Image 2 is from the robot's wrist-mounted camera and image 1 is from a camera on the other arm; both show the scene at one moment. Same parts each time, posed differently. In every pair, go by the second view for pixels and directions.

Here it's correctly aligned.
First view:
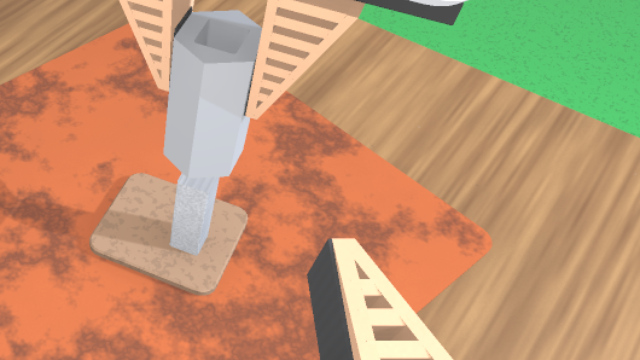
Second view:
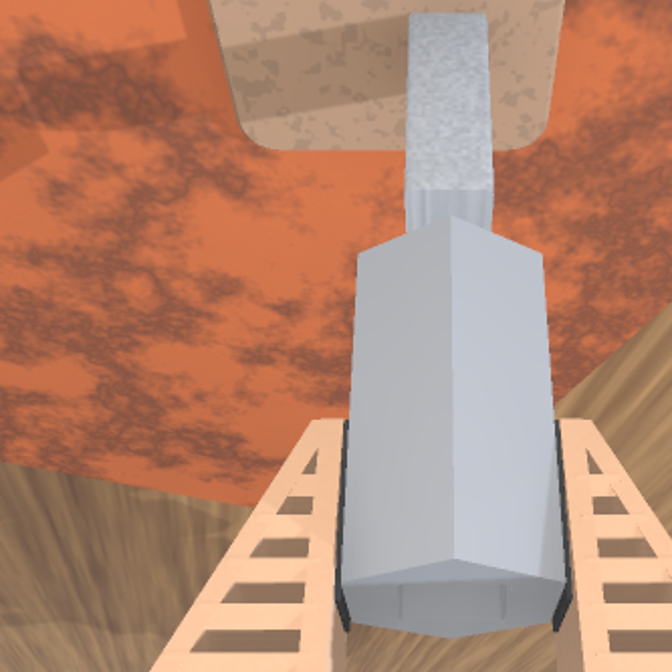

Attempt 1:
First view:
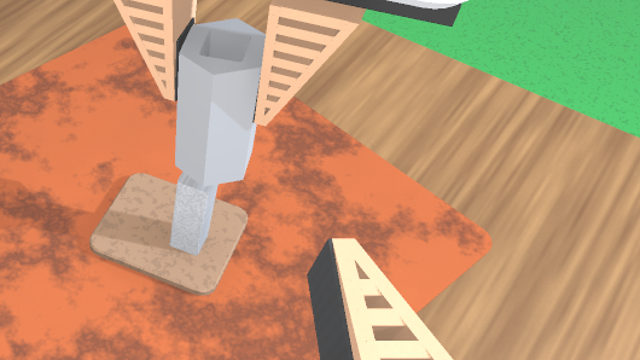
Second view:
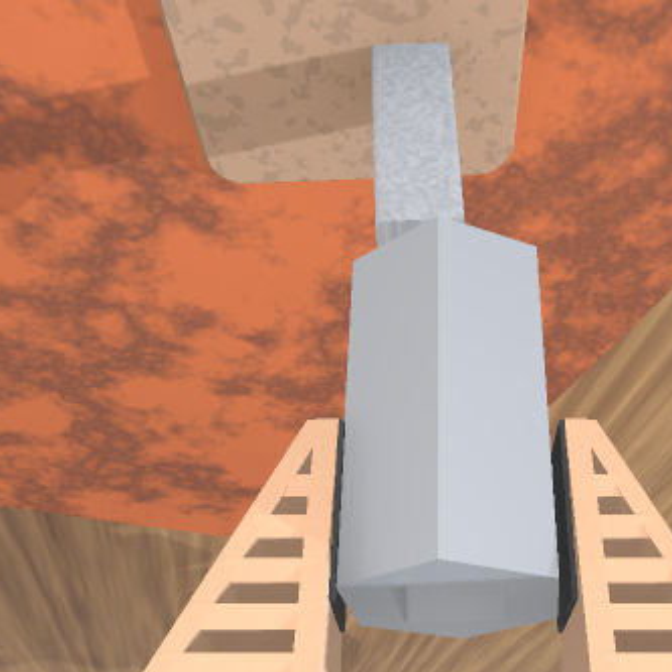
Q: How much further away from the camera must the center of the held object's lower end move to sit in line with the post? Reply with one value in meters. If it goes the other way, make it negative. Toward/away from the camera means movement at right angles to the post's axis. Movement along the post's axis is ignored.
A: 0.0018
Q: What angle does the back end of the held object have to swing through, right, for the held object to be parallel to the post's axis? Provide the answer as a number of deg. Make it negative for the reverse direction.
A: 3.0
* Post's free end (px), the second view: (420, 251)
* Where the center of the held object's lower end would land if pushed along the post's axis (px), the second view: (445, 241)

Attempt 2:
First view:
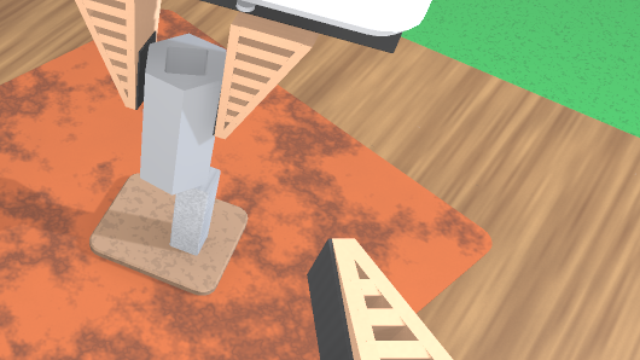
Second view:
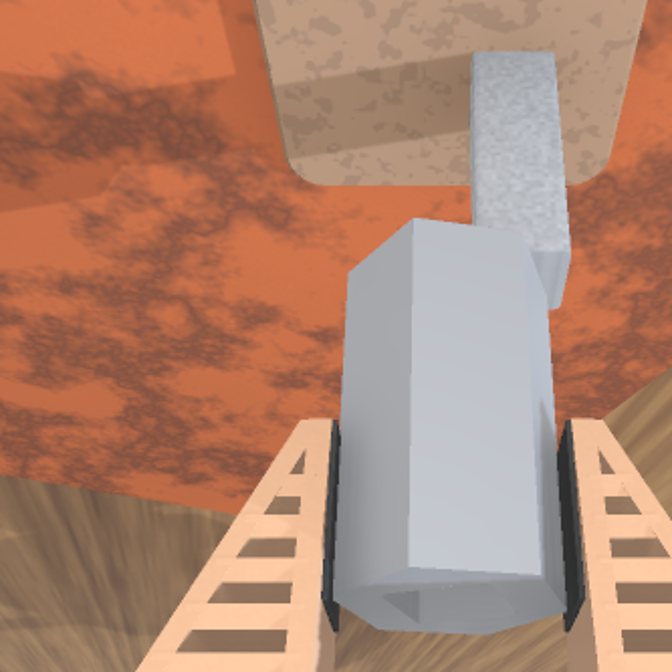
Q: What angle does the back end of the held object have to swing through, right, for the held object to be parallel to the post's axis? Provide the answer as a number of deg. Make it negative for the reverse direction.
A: 0.0
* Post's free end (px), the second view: (520, 281)
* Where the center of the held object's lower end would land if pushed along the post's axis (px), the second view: (449, 282)
